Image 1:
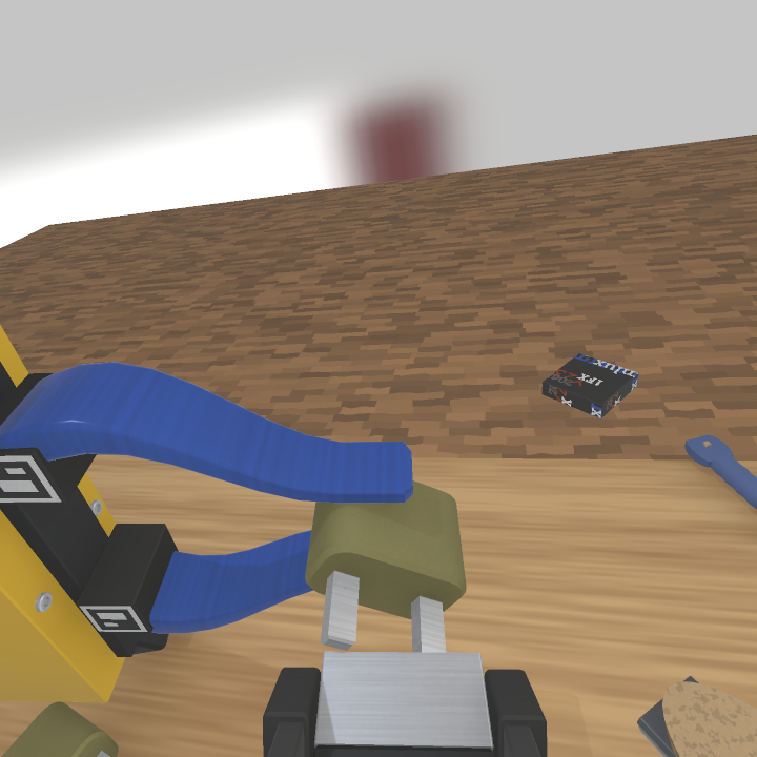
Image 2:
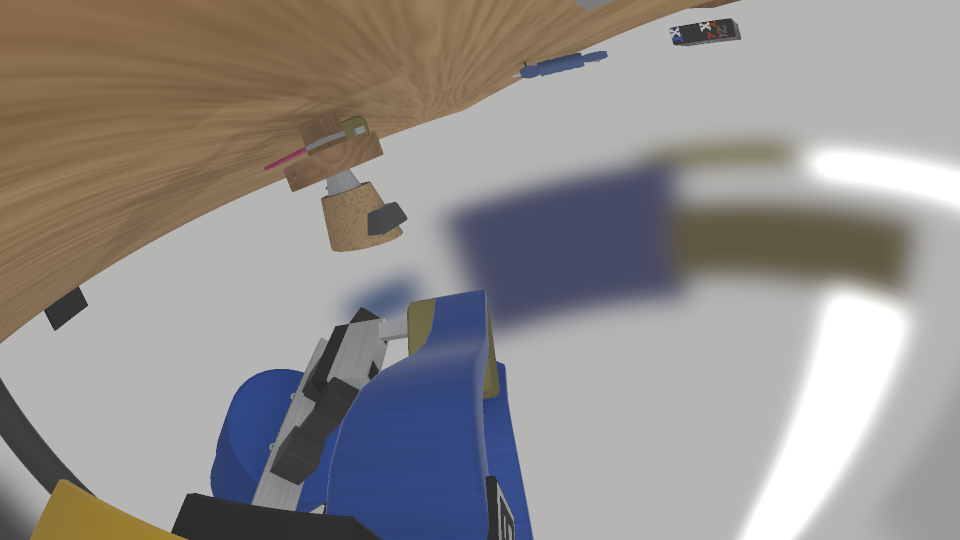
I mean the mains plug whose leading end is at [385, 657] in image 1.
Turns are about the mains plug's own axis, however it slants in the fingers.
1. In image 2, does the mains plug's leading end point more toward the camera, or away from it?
away

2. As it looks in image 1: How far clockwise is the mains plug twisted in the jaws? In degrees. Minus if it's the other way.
29

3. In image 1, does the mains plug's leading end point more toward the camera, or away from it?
toward
